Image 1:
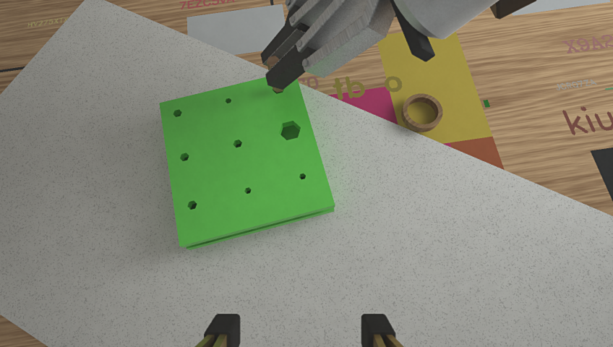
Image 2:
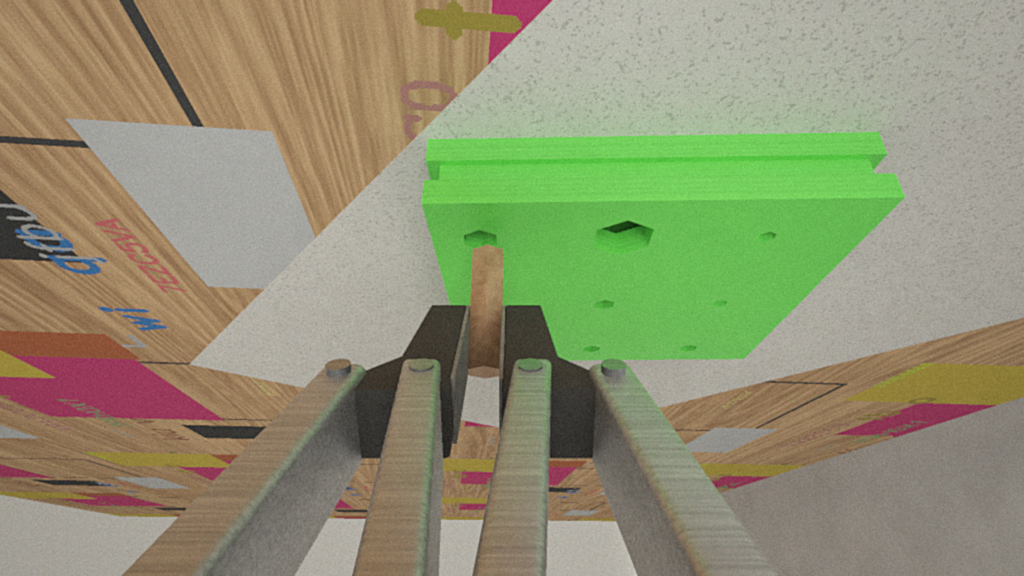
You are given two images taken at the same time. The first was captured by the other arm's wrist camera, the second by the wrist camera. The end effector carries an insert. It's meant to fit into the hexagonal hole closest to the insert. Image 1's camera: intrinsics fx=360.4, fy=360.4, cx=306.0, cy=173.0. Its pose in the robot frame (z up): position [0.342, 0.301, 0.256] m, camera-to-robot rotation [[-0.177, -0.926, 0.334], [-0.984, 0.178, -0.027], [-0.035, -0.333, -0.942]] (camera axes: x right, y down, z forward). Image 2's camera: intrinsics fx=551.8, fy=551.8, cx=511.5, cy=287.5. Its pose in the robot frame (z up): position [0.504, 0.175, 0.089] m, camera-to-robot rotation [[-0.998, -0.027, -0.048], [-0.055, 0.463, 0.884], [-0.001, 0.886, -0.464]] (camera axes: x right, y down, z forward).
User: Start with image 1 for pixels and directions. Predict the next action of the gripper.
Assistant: Shift the insert 2.1 mm away from the camera. Then guide it straight in.
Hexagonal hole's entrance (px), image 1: (278, 88)
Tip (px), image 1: (278, 87)
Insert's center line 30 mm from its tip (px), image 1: (273, 63)
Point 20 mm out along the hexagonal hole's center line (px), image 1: (275, 73)
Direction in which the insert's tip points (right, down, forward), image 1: [0.04, 0.33, 0.94]
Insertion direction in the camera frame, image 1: [0.03, 0.33, 0.94]
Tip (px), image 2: (488, 253)
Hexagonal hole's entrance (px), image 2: (480, 240)
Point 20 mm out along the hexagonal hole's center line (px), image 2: (478, 306)
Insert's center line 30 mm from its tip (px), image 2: (485, 359)
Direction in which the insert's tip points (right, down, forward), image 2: [0.00, -0.89, 0.46]
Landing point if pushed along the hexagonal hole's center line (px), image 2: (488, 239)
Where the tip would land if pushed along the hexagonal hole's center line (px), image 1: (279, 90)
